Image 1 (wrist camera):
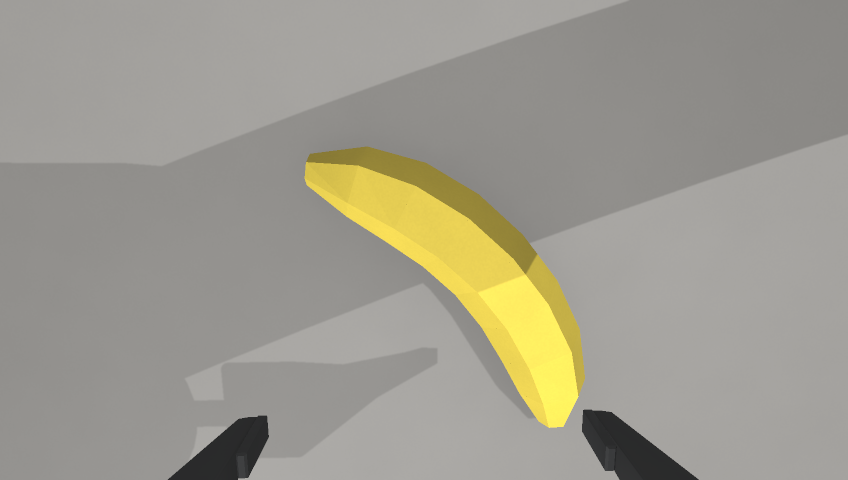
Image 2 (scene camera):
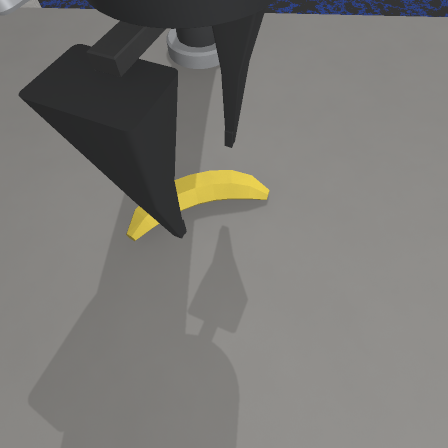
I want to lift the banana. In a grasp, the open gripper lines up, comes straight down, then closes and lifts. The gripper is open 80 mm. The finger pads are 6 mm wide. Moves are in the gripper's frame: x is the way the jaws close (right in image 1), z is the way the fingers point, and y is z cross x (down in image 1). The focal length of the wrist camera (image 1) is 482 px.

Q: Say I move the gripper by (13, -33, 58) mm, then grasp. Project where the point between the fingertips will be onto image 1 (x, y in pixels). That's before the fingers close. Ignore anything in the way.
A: (456, 249)

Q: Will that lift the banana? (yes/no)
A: yes

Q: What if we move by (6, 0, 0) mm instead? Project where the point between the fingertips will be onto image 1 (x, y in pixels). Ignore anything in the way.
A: (450, 422)

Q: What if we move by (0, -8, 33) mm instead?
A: (423, 341)

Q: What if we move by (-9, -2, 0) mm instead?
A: (392, 415)

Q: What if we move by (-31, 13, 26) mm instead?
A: (324, 414)
